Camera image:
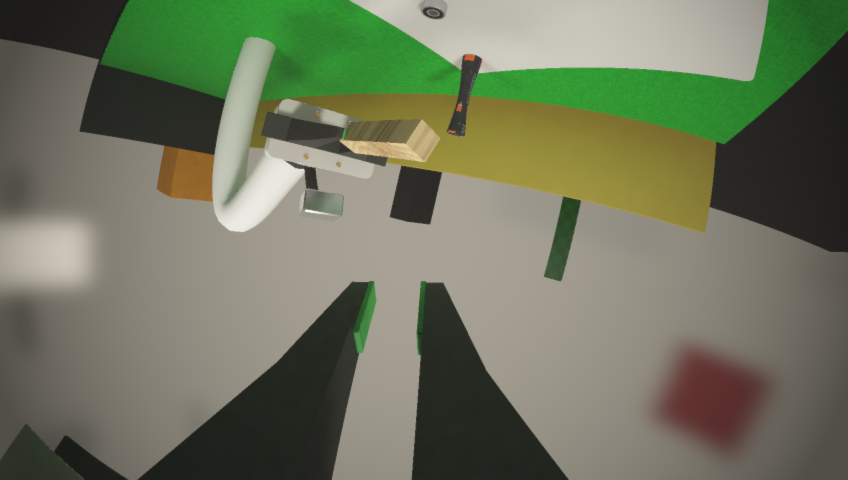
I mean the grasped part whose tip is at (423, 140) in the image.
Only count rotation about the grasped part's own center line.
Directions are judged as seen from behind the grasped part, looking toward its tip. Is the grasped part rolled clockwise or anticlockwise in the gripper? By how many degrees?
20° anticlockwise

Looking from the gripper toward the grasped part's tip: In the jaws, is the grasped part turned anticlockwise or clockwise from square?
anticlockwise

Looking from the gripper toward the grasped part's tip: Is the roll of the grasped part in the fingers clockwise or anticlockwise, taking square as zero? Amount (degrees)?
20° anticlockwise
